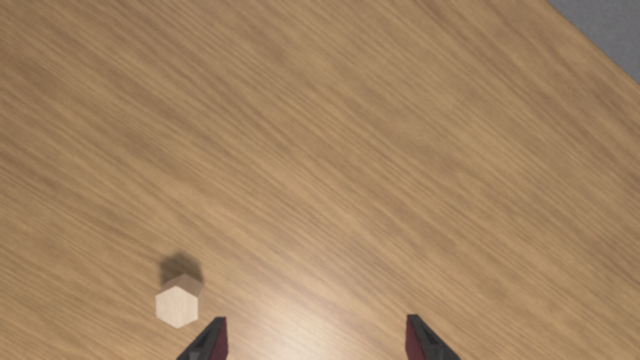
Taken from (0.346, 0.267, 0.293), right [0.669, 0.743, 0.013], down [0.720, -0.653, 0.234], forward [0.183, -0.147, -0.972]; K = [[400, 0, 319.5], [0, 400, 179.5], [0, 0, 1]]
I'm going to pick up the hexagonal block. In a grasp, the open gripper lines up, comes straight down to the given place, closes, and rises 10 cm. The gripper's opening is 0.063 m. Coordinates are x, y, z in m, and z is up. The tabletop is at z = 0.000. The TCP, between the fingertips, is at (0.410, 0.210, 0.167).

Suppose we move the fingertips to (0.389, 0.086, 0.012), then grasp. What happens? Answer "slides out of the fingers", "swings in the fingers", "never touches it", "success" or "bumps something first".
success

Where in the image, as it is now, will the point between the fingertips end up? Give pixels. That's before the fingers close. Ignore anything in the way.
(177, 289)

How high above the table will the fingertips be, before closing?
0.012 m

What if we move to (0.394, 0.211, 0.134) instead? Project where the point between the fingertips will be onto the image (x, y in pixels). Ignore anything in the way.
(293, 259)

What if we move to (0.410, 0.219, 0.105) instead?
(329, 246)

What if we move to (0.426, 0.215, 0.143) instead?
(351, 316)

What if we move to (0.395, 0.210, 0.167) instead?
(287, 305)
